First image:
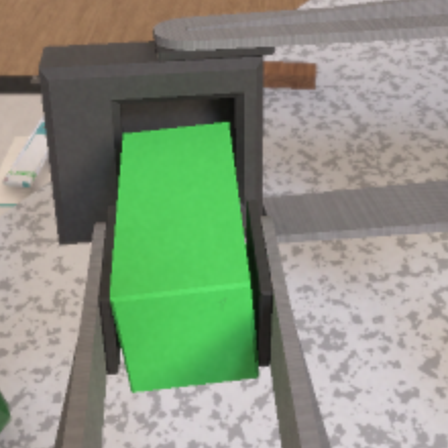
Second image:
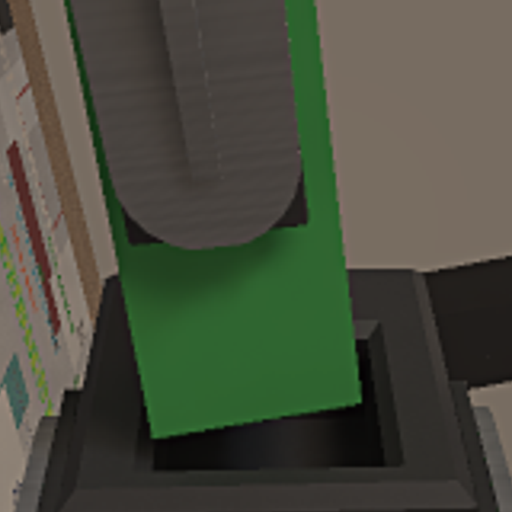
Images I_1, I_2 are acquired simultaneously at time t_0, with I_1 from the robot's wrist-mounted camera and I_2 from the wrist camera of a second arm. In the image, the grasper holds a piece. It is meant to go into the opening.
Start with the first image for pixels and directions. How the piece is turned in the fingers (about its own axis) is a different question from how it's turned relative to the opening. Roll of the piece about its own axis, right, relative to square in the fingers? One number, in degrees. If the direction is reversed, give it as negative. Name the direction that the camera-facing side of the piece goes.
-5
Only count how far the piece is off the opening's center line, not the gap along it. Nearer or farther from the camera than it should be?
farther
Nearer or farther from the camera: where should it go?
nearer
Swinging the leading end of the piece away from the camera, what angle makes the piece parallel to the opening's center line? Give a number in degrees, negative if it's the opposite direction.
6
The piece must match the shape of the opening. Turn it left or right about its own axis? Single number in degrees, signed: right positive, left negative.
5
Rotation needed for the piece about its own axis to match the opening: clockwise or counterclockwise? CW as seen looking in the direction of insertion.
clockwise
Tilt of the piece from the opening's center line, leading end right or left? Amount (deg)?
right, 4°
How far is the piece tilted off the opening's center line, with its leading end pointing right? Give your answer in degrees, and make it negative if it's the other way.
4
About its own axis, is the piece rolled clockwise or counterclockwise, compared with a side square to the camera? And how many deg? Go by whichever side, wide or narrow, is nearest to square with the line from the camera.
counterclockwise, 5°
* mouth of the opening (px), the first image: x=180, y=156
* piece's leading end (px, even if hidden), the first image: x=182, y=169
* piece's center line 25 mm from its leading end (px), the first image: x=184, y=234
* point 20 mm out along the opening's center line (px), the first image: x=187, y=195
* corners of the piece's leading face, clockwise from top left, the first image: x=126, y=134, x=225, y=123, x=234, y=202, x=141, y=213
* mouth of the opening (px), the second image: x=268, y=388
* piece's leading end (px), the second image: x=250, y=370
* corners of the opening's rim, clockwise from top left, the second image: x=165, y=330, x=367, y=327, x=386, y=455, x=150, y=461
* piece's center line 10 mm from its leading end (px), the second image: x=239, y=302
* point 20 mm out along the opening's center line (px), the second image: x=266, y=255
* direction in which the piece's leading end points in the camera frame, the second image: [0.11, 0.90, 0.42]
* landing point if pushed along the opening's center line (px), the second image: x=250, y=389
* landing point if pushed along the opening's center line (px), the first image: x=181, y=164
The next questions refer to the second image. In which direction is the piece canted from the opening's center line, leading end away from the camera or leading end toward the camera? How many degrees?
toward, 3°
